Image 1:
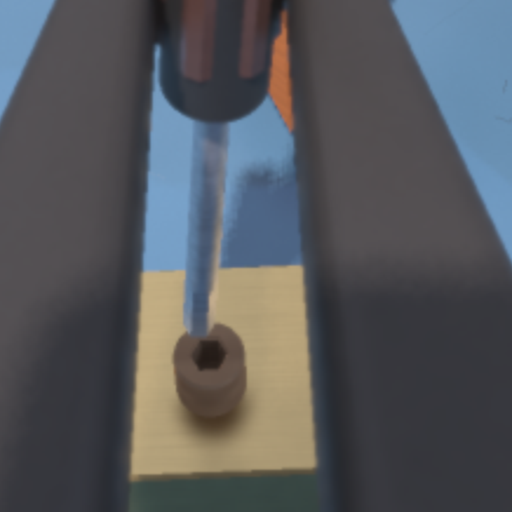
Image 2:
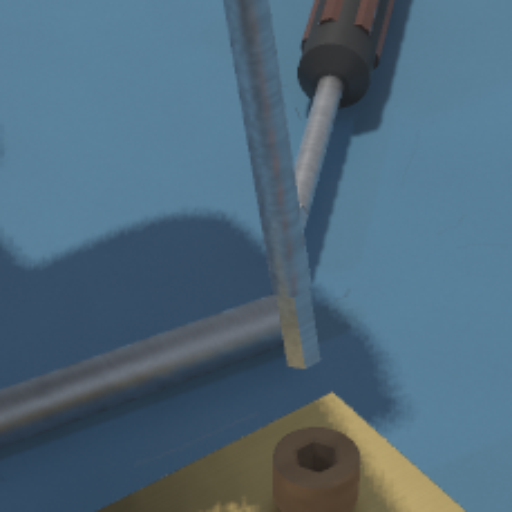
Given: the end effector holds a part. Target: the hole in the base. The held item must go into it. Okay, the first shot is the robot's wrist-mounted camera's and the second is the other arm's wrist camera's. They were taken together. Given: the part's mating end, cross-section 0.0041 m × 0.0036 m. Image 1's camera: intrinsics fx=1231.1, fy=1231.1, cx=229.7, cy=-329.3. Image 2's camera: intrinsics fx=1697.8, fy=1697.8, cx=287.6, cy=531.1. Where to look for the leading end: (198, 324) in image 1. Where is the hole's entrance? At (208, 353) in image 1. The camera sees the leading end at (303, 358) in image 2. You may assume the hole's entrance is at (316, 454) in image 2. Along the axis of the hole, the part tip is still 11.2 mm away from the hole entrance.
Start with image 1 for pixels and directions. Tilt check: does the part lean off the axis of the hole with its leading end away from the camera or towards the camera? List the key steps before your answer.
If it were straight, the part would be seen about 36° from end-on
It's seen about 30° from end-on
Its upper end leans 36 - 30 = 6° towards the camera, so its leading end points away from the camera
Answer: Away

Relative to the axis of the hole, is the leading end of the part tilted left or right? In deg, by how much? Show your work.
Leading end at (198, 324)
50 mm back along its center line: (215, 62)
If it were straight, that would be at (171, 25)
The difference has a component of 40.1 px right
At about 9.19 px/mm, that's 40.1 / 9.19 = 4.4 mm
Its upper end leans asin(4.4 / 50) = 5° that way, so its leading end points left
Answer: Left, 5°

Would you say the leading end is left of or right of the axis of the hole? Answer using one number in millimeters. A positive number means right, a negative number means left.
-1.0

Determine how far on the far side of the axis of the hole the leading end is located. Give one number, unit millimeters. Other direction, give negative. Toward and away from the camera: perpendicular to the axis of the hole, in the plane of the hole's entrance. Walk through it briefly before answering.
Image 1: leading end at (198, 324), hole at (208, 353)
Image 2: leading end at (303, 358), hole at (316, 454)
Let g be the gap along the axis, d the offset away from image 1's camera, and s the offset to the right in image 1
s ≈ -1.0 mm
In image 1 it looks 3.4 mm out along the axis: 0.57 g + 0.82 d = 3.4
In image 2 it looks 10.3 mm out along the axis: 0.71 g - 0.5 d - 0.49 s = 10.3
Solving: g = 11.2 mm, d = -3.7 mm
Answer: -3.7

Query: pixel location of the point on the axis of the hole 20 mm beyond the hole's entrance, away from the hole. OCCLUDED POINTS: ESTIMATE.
(199, 252)

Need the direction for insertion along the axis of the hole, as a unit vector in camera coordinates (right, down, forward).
[0.05, 0.90, 0.44]

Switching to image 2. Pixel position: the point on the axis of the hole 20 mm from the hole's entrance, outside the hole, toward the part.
(322, 316)

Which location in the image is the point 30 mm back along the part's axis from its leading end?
(264, 118)

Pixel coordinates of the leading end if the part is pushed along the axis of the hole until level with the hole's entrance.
(301, 433)

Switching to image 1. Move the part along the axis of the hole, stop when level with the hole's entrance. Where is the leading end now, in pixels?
(203, 380)

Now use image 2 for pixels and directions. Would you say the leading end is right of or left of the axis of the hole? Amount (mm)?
Left, 1.8 mm

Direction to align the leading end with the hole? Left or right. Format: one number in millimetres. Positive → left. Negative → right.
-1.8
